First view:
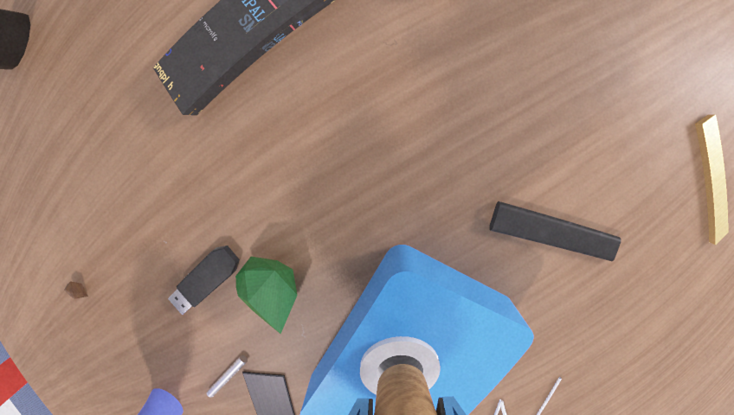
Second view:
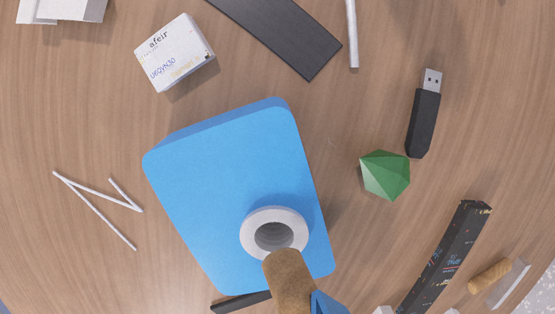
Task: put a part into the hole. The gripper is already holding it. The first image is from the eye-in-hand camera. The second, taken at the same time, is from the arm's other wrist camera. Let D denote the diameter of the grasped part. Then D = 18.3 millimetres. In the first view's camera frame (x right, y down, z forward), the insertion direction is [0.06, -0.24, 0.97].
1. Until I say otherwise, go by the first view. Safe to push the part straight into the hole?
Not yet. Tilt the part's tail end 23 degrees away from the camera, pivoting on its tip. Move the part 3.1 mm away from the camera. Then slide it straight in.
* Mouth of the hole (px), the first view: (400, 372)
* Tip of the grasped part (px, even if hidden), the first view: (401, 384)
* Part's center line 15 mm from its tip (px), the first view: (403, 399)
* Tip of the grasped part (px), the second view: (279, 256)
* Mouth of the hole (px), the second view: (274, 237)
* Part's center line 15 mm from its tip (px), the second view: (291, 285)
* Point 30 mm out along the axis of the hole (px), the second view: (275, 286)
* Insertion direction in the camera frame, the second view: [-0.02, -0.38, 0.92]
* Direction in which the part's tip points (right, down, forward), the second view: [-0.32, -0.58, 0.75]
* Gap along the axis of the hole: 10.7 mm
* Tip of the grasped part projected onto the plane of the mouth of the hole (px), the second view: (278, 241)
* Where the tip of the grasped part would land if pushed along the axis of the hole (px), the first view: (400, 367)
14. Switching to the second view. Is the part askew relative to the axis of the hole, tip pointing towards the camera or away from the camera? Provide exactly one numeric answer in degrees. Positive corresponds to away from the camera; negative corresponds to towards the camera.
-16
